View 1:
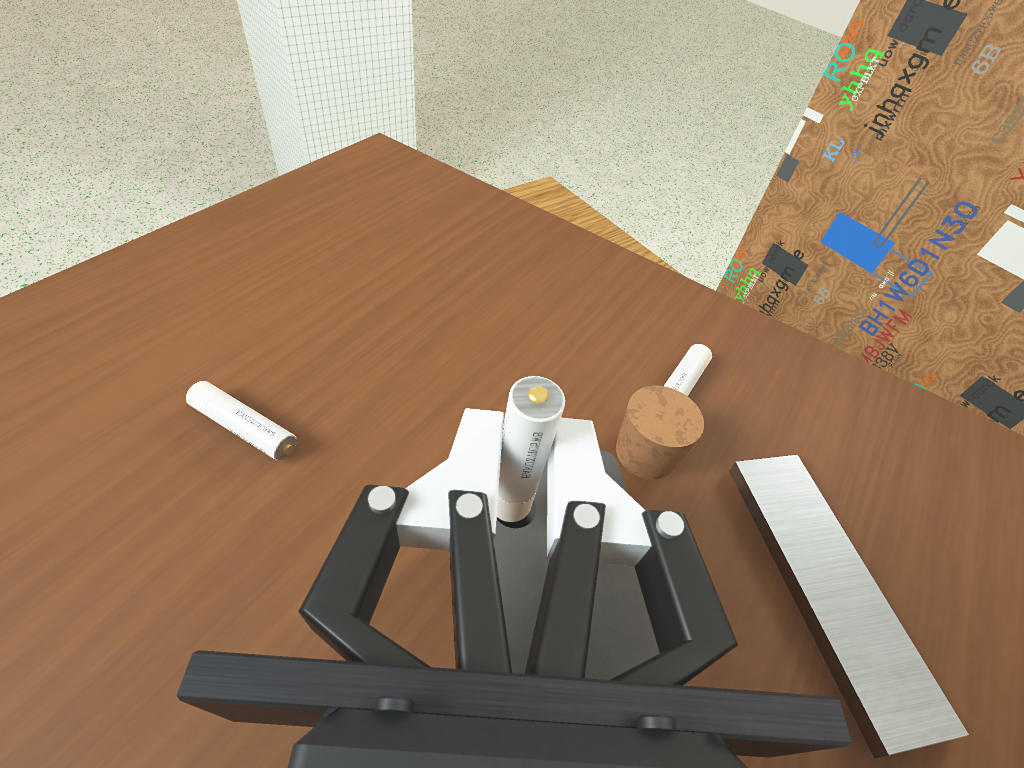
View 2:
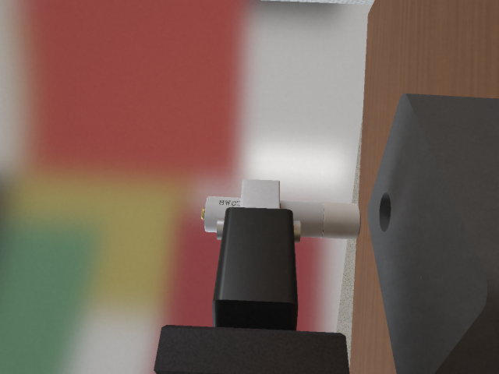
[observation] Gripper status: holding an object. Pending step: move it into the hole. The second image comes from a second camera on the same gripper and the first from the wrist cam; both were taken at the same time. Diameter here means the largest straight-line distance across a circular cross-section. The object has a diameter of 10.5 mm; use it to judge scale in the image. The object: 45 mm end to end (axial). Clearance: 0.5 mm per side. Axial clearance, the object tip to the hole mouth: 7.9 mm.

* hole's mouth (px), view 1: (514, 507)
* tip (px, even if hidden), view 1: (510, 502)
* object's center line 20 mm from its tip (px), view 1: (520, 462)
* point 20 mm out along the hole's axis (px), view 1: (523, 467)
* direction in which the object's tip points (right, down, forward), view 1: [-0.12, 0.61, 0.78]
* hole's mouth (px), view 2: (384, 212)
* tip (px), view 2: (356, 221)
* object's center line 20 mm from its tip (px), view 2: (287, 218)
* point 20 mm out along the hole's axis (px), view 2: (315, 206)
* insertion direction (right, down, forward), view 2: [1.00, 0.07, -0.07]
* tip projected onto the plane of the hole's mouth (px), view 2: (384, 223)
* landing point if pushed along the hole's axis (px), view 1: (507, 517)

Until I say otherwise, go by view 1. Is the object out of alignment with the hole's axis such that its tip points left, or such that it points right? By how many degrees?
1° left

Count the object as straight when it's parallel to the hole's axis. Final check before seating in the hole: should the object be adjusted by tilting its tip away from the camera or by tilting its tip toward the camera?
It should be adjusted by tilting its tip 2° toward the camera.

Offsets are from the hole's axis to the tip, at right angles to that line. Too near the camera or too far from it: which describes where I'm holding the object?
Too near the camera.

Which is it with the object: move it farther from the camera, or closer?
Move it farther from the camera, 3.1 mm.

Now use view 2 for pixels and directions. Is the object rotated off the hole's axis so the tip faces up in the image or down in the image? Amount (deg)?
1° up

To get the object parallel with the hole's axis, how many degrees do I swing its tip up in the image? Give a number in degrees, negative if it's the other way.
-1
